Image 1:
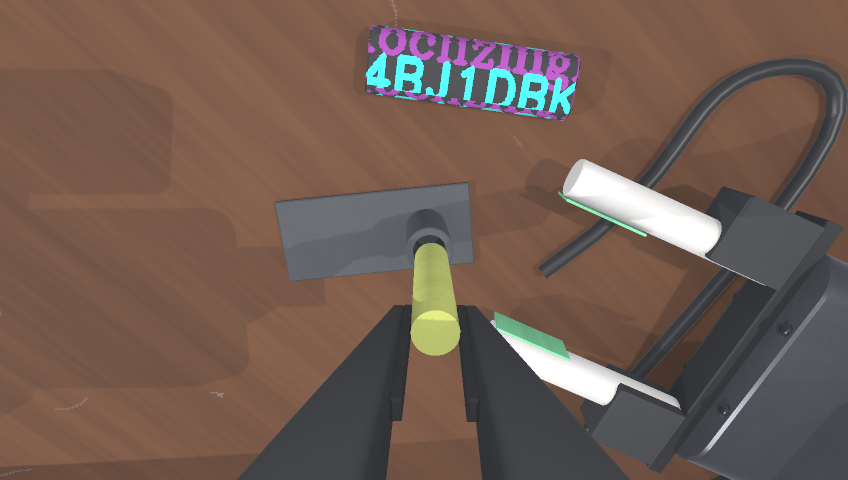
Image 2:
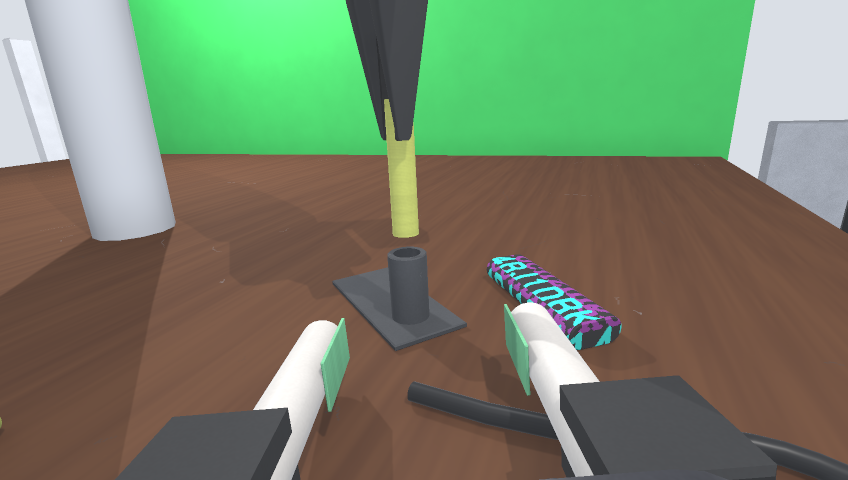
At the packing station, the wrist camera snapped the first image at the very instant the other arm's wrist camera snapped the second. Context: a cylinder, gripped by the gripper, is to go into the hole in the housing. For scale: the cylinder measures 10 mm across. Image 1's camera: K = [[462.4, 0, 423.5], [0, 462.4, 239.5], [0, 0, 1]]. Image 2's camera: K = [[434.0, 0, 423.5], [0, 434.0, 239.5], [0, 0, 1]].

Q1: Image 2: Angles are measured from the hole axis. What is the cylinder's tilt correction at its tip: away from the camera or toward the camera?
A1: The tip needs 2° away from the camera.
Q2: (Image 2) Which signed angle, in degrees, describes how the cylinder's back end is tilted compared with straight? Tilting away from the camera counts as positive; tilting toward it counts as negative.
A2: +2°
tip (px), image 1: (431,258)
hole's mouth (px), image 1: (429,251)
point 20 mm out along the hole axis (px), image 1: (433,273)
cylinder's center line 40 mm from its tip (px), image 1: (434,314)
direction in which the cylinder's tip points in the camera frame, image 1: [0.00, -0.27, 0.96]
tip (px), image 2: (405,233)
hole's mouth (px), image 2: (406,252)
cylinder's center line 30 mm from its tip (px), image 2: (401,153)
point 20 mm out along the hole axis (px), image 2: (403,202)
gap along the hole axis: 7.6 mm
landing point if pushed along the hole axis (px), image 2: (407,252)
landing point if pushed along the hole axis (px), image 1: (430,250)
